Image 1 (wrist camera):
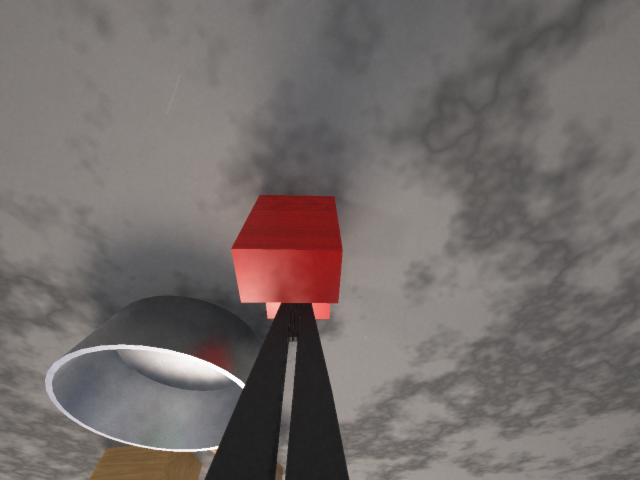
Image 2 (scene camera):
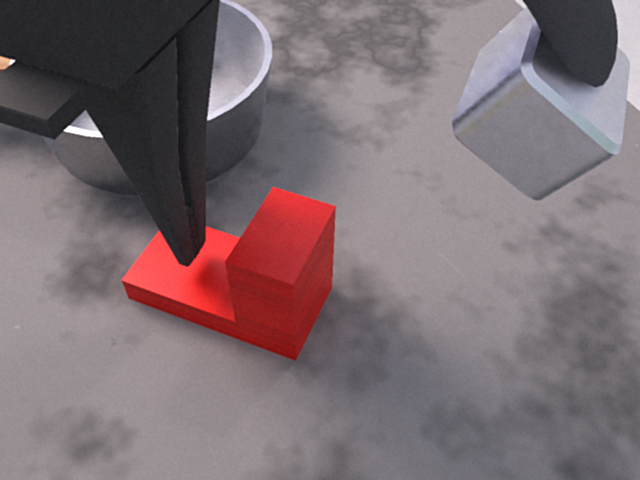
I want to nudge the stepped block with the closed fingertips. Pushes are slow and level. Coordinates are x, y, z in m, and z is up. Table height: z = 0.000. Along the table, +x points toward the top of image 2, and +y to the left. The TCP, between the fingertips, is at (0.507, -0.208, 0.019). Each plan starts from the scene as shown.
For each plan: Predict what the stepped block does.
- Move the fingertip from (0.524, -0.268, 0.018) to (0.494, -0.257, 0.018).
It slides, and turns clockwise by about 30° (seen from above).
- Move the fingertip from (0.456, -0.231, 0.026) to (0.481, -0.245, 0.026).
It slides, and turns counterclockwise by about 25° (seen from above).
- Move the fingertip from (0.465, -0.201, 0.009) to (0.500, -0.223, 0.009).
It slides, and turns clockwise by about 30° (seen from above).
